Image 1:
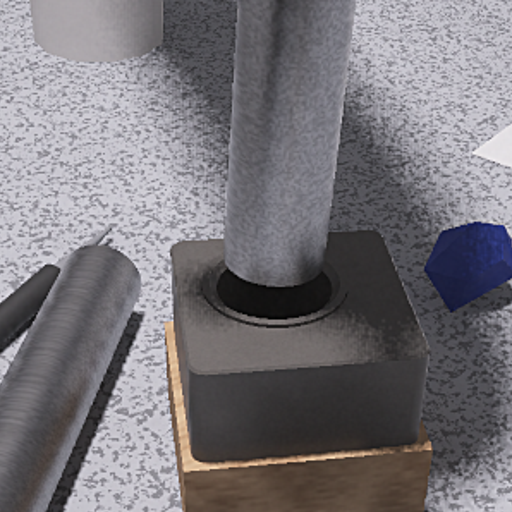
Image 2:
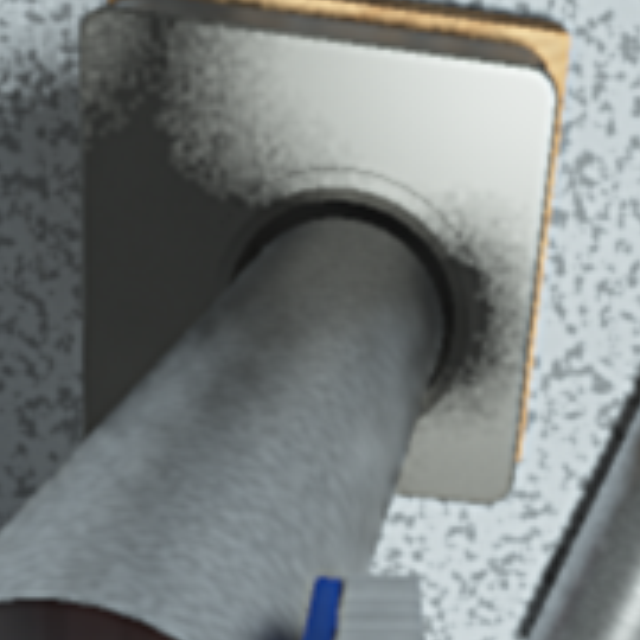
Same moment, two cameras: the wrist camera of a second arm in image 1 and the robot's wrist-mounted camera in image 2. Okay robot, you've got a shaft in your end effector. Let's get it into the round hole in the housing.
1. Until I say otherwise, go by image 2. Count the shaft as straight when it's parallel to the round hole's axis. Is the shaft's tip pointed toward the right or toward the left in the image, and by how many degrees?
Toward the right, 3°
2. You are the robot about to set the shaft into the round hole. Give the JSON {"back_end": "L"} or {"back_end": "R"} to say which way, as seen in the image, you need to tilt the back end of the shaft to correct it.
{"back_end": "R"}
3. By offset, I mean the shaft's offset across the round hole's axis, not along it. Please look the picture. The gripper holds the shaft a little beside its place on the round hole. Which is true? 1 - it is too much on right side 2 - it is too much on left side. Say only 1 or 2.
1
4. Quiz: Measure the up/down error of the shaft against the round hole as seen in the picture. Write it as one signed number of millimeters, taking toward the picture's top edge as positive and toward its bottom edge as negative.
+1.6 mm
